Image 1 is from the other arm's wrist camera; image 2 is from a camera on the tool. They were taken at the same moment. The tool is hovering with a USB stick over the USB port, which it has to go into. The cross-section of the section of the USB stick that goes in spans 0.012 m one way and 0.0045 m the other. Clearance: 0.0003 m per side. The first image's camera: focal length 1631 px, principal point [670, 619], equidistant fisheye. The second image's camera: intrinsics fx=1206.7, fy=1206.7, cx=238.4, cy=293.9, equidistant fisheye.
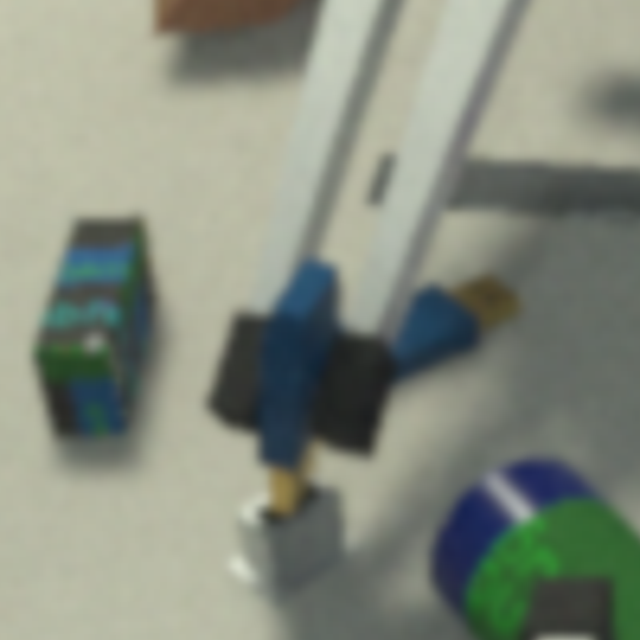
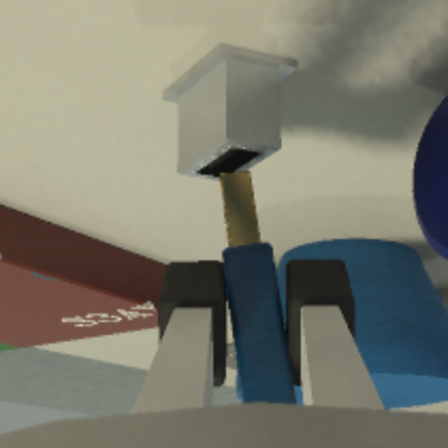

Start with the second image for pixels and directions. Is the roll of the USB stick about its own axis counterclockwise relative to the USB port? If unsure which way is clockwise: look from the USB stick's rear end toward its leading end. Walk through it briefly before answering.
Across its leading end, its midline runs from [220, 187] to [250, 183]
Matched to the USB port, that would run from [222, 185] to [248, 186]
So it's rolled about 29° counterclockwise
Answer: Yes

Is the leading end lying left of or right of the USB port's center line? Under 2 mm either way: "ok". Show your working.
Leading end at [235, 185], USB port at [227, 163]
Gap along the axis ≈ 3.6 mm
Pushed straight in, it lands at [235, 163]
Its miss has a component of 7.5 px right
Scale that way ≈ 6.63 px/mm
Offset = 7.5 / 6.63 = 1.1 mm
Answer: ok

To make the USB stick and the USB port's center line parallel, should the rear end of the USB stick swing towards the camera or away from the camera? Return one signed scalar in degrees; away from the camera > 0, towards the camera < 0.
1

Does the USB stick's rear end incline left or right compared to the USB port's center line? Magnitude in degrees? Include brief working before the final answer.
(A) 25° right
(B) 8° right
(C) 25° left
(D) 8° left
Leading end at [235, 185]
30 mm back along its center line: [265, 380]
If it were straight, that would be at [236, 383]
The difference has a component of 28.5 px right
At about 6.97 px/mm, that's 28.5 / 6.97 = 4.1 mm
Its rear end leans asin(4.1 / 30) = 8° that way, so its leading end points left
Answer: B

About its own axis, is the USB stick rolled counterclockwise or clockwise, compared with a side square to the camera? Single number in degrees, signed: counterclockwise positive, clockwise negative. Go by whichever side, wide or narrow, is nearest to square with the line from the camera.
-2

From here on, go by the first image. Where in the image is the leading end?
[292, 488]

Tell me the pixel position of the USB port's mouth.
[288, 501]

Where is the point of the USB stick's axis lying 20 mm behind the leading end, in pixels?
[297, 401]

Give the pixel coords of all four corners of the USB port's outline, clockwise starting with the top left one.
[251, 512], [307, 477], [325, 491], [269, 527]

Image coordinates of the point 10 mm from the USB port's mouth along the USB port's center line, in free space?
[282, 459]

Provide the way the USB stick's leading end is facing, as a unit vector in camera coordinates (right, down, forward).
[-0.20, 0.65, 0.74]

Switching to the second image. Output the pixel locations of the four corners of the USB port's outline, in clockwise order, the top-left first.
[194, 173], [232, 147], [263, 152], [223, 177]

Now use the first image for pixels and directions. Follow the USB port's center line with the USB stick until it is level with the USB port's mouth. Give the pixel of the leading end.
[294, 503]

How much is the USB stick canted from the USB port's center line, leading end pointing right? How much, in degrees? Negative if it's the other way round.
-7

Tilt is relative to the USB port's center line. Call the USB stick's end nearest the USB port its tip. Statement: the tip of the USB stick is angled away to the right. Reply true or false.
false
